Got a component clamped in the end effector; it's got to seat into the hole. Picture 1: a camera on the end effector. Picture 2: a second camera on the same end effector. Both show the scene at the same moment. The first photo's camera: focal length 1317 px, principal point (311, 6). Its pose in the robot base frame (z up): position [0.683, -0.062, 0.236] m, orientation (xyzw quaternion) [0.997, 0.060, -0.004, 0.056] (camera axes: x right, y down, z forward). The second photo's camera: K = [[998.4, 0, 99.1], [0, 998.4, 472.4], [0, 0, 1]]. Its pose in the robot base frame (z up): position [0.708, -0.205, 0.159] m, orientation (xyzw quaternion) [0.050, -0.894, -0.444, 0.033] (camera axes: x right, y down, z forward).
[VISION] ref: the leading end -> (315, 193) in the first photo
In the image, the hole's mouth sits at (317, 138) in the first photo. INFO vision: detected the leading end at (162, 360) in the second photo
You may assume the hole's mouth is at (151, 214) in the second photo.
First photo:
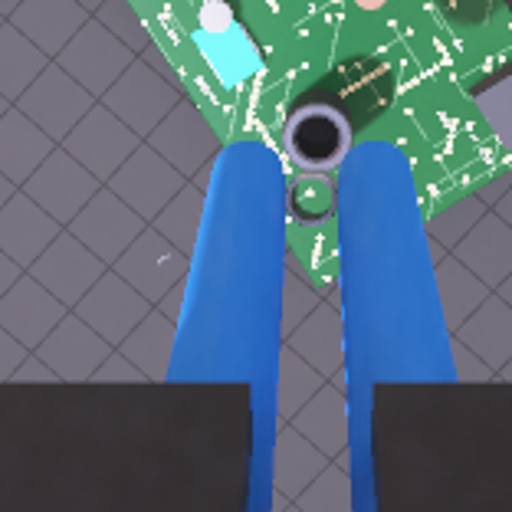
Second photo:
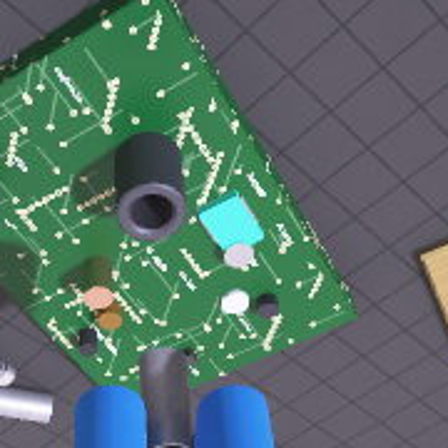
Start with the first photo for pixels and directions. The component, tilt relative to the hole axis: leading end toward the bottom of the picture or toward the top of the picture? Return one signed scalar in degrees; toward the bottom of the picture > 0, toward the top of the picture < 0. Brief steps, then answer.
Leading end at (315, 193)
10 mm back along its center line: (312, 197)
If it were straight, that would be at (314, 213)
The difference has a component of 15.2 px toward the top of the picture
At about 7.75 px/mm, that's 15.2 / 7.75 = 2.0 mm
Its rear end leans asin(2.0 / 10) = 12° that way, so its leading end points toward the bottom of the picture
=> 12
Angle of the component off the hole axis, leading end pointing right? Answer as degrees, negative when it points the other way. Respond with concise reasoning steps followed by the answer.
Leading end at (315, 193)
10 mm back along its center line: (312, 197)
If it were straight, that would be at (314, 213)
The difference has a component of 2.2 px left
At about 7.93 px/mm, that's 2.2 / 7.93 = 0.3 mm
Its rear end leans asin(0.3 / 10) = 2° that way, so its leading end points right
=> 2
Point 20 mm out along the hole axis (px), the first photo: (316, 167)
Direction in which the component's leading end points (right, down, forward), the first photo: [0.04, 0.09, 1.00]
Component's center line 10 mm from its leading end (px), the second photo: (167, 424)
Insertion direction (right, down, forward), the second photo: [-0.01, -0.80, 0.60]
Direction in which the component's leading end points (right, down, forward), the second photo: [-0.04, -0.90, 0.43]
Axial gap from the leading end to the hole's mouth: 32.1 mm
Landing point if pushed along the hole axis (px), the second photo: (151, 211)
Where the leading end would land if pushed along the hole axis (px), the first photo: (317, 142)
